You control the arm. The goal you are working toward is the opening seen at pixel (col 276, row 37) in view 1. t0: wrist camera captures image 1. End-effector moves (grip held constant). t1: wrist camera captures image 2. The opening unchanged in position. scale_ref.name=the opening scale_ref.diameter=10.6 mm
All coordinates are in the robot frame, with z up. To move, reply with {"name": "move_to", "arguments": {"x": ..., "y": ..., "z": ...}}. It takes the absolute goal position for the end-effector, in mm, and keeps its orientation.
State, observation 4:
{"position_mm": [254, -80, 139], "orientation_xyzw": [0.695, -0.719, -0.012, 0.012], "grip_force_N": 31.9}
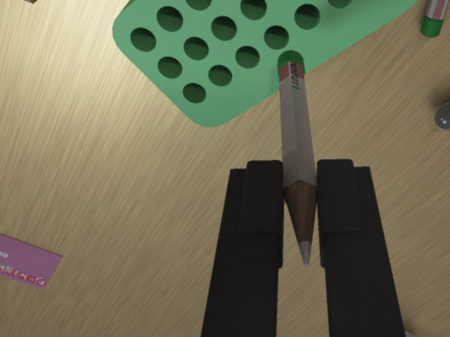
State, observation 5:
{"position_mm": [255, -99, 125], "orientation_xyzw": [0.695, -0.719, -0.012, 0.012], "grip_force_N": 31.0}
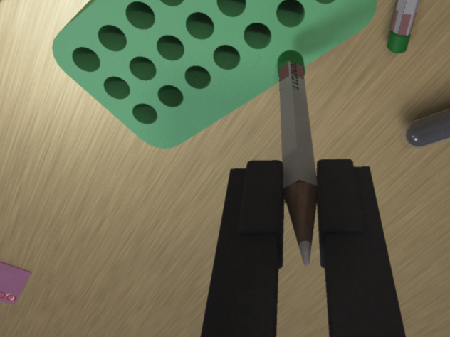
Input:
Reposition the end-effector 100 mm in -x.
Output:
{"name": "move_to", "arguments": {"x": 155, "y": -99, "z": 125}}
